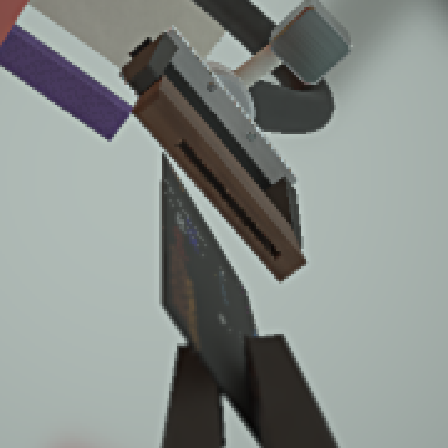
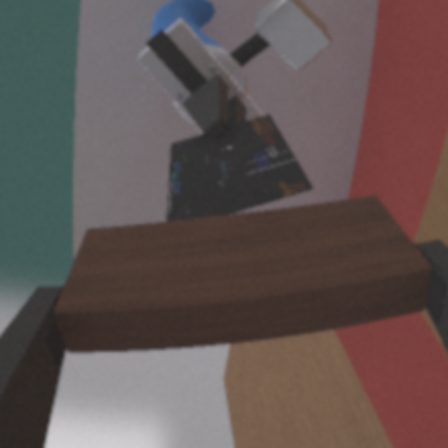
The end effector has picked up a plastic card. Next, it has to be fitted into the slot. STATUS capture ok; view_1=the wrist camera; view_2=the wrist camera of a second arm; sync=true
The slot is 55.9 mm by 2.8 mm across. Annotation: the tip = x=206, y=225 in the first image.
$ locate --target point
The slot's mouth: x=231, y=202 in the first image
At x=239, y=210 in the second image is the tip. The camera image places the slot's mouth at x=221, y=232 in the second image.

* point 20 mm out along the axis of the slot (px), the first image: x=236, y=224
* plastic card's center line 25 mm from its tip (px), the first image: x=213, y=261
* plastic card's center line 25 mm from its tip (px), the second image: x=232, y=179
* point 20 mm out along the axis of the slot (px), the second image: x=217, y=201
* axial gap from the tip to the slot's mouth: 24.0 mm
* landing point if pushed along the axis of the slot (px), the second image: x=246, y=247
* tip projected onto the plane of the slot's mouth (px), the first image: x=203, y=199
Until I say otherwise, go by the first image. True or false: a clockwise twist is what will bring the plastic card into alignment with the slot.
False
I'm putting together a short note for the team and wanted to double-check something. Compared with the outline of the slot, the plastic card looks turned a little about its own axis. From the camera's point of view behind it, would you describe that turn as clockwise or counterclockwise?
Clockwise
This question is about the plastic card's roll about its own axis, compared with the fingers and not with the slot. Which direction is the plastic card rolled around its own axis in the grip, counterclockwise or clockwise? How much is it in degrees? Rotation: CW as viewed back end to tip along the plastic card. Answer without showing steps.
23° counterclockwise
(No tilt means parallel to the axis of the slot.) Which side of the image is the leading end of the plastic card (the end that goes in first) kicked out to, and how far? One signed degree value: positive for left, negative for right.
2°
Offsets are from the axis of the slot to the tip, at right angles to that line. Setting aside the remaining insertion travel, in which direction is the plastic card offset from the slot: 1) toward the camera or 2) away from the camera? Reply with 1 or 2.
1
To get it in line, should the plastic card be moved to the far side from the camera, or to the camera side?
To the far side from the camera, 3.0 mm.
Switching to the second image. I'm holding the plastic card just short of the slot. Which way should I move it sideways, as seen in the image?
Left.
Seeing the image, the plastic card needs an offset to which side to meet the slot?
The left
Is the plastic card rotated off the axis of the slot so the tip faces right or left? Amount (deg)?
1° right
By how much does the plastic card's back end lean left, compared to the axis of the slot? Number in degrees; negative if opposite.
1
